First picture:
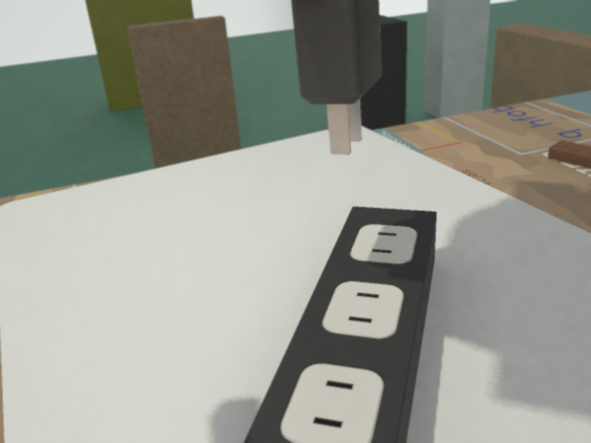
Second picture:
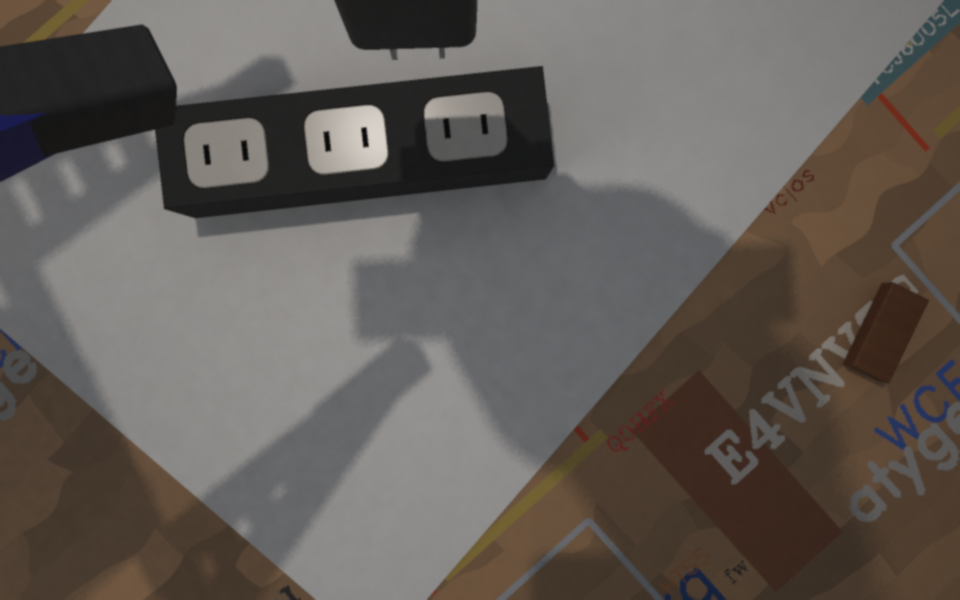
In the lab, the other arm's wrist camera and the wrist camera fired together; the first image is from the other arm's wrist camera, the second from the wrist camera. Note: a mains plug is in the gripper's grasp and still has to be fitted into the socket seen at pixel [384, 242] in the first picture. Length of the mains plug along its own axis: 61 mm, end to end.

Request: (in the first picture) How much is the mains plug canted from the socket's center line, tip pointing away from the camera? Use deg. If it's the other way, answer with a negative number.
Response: -1
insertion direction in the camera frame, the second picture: [-0.01, 0.00, 1.00]
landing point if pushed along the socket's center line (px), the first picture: (350, 255)
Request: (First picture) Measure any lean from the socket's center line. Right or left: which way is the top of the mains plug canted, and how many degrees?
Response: Left, 2 degrees
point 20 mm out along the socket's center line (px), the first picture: (384, 192)
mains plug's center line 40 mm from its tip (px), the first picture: (338, 16)
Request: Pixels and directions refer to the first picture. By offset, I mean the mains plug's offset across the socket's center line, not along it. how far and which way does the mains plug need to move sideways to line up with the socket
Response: 12.3 mm right
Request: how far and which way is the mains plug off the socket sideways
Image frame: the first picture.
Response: 12.3 mm left
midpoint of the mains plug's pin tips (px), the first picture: (346, 147)
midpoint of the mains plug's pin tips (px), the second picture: (418, 48)
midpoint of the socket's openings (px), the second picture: (465, 126)
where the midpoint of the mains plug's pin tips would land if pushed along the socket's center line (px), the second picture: (429, 99)
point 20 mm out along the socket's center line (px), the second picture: (464, 106)
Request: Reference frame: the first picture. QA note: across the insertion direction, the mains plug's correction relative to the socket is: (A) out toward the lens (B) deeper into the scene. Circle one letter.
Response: B
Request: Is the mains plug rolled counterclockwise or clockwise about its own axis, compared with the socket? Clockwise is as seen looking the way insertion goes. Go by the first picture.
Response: clockwise
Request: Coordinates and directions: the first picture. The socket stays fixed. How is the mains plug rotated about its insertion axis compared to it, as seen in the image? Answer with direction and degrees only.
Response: clockwise 4 degrees
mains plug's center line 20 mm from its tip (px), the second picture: (411, 9)
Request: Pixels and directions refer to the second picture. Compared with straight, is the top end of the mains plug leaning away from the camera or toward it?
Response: Away
